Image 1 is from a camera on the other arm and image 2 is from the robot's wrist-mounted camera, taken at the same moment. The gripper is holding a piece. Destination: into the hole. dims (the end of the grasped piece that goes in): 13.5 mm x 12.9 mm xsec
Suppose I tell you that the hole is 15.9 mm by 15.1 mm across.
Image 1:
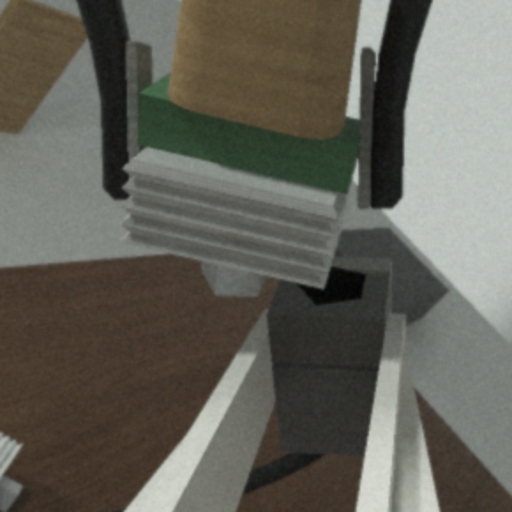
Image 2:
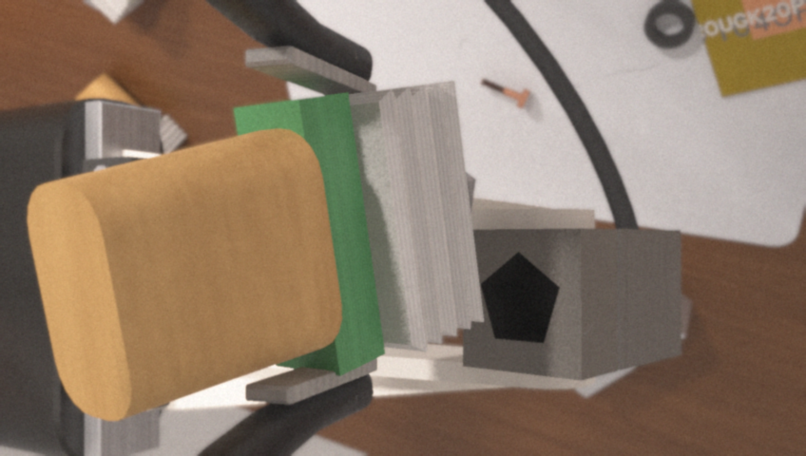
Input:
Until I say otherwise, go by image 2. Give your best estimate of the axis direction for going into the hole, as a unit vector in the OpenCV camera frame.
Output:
[0.65, 0.01, 0.76]
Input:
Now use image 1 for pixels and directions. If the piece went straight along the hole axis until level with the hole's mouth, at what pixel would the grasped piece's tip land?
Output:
(239,308)
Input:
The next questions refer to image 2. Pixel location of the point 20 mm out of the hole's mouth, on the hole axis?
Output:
(445,308)
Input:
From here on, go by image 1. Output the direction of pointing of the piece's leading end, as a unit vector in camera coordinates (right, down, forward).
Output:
[-0.23, 0.86, 0.45]
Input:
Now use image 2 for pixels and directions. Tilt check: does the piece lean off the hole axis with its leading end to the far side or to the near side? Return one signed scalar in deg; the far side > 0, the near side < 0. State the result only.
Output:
0.8
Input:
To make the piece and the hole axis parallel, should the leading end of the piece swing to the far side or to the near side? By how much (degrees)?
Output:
0.8 degrees to the near side
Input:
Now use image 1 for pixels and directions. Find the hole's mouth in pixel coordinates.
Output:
(333,284)
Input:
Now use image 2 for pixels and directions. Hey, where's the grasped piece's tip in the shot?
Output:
(446,192)
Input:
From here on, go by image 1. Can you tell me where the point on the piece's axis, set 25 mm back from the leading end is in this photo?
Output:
(250,170)
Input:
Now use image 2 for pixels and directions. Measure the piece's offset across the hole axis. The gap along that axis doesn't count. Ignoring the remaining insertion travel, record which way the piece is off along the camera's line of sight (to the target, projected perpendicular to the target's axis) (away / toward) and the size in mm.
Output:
Away, 9.6 mm
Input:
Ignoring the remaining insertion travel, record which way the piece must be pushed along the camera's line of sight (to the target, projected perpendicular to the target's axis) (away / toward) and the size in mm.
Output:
Toward, 9.6 mm
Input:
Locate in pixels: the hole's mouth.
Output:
(518,300)
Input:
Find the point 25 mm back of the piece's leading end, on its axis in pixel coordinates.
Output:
(347,222)
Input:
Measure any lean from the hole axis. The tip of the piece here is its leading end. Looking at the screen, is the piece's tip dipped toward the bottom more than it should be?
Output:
No
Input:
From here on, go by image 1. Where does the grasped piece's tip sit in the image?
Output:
(235,279)
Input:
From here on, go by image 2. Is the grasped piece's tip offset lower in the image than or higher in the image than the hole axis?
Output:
higher
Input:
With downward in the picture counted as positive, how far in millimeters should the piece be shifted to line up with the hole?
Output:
+18.5 mm
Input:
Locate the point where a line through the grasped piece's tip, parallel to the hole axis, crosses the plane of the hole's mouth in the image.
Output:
(471,194)
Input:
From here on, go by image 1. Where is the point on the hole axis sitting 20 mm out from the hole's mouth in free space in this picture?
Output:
(329,204)
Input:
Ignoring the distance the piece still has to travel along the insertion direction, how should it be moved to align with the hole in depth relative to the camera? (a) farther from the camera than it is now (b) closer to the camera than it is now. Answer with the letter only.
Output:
a
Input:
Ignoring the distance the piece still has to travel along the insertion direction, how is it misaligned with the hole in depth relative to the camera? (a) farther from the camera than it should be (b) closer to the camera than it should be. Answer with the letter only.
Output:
b
